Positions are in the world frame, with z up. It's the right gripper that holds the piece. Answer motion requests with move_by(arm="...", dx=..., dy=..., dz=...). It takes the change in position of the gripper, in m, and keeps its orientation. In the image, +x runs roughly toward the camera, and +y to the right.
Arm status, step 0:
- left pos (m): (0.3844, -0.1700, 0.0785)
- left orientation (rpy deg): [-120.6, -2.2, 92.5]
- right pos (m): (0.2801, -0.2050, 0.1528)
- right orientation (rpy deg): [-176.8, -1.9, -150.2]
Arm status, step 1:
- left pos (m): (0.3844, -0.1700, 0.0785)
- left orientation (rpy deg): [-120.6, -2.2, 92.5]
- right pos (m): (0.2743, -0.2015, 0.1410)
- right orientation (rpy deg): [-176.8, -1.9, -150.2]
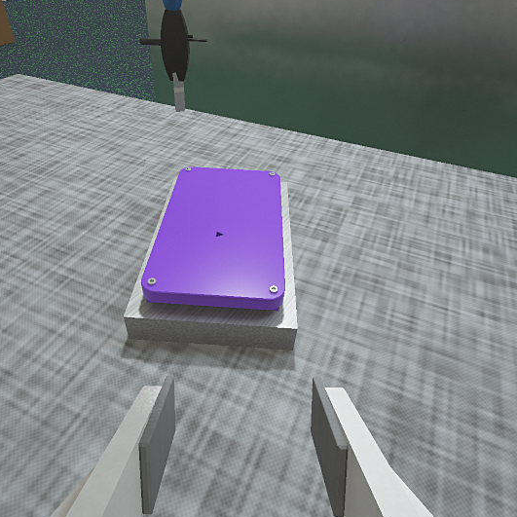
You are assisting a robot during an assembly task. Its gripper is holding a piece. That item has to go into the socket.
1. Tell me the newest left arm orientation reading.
[-120.6, -2.2, 92.5]
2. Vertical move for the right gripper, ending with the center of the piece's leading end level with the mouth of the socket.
move_by(arm="right", dx=0.0000, dy=0.0000, dz=-0.0683)
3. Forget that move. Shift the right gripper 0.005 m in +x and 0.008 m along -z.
move_by(arm="right", dx=0.0050, dy=0.0000, dz=-0.0080)
